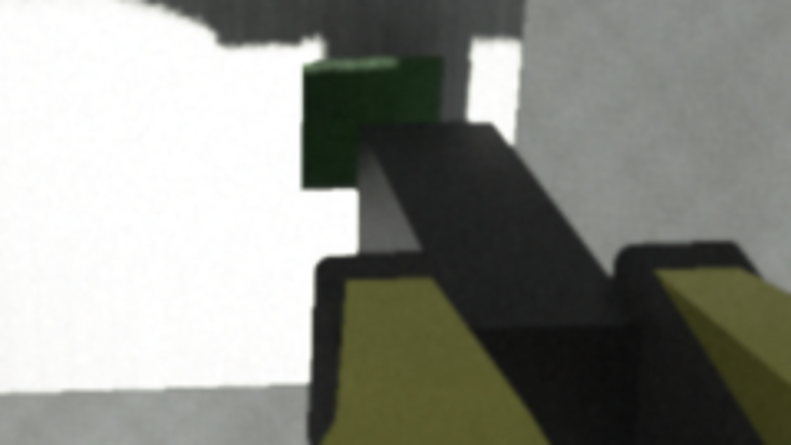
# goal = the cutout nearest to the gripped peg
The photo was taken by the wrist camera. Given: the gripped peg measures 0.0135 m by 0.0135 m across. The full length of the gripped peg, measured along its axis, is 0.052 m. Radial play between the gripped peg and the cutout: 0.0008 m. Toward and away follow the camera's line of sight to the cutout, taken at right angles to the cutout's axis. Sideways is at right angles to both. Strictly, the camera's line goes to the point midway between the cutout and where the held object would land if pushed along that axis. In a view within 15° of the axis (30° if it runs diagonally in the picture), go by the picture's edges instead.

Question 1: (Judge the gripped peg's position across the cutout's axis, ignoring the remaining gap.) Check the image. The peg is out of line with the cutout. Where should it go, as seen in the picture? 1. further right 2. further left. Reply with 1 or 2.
2

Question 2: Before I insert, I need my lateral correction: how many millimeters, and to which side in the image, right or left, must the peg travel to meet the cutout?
2.5 mm, left

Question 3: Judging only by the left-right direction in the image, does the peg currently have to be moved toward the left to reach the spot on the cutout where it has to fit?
Yes

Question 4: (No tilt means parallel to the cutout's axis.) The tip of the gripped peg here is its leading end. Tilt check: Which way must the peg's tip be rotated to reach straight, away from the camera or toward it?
The tip must be rotated 4° toward the camera.

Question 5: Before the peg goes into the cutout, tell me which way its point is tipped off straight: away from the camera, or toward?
Away

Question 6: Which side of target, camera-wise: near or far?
Far.

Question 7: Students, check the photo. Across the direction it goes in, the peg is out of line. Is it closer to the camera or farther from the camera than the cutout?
Farther
